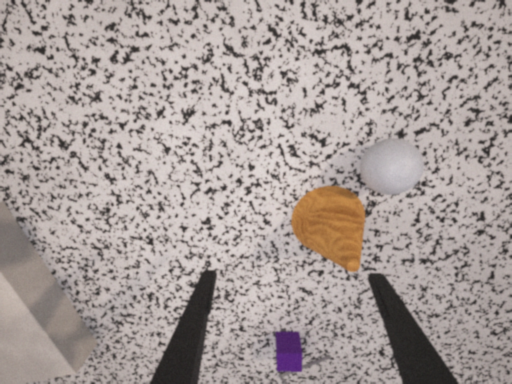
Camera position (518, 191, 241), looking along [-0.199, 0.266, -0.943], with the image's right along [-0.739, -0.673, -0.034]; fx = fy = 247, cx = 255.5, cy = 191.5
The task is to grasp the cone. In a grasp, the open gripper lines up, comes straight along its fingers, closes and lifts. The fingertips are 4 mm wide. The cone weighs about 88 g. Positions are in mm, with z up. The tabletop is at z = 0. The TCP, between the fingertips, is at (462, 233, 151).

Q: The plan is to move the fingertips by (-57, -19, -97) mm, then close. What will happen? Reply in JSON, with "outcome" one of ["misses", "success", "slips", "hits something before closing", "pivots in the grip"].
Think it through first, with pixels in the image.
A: Open fingertips: (305, 223) and (385, 224)
Their height above the table: 54 mm
Way in: clear.
Between the pads: nothing. They close 4 mm to the side of it.
Answer: {"outcome": "misses"}

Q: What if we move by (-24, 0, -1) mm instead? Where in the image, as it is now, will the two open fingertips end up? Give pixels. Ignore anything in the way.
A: (257, 301) and (402, 305)
